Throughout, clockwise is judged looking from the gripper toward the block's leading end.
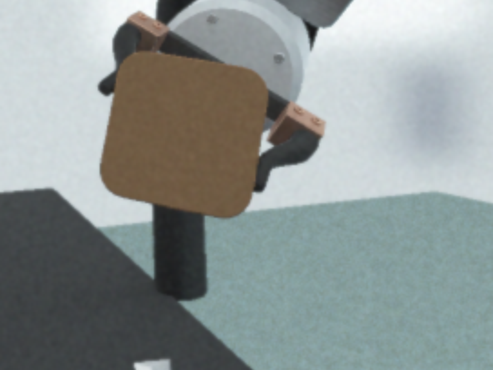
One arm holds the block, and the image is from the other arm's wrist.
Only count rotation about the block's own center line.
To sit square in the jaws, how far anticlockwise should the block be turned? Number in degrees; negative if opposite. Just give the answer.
22.6
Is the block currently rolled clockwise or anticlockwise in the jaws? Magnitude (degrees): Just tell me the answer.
22.6 degrees clockwise
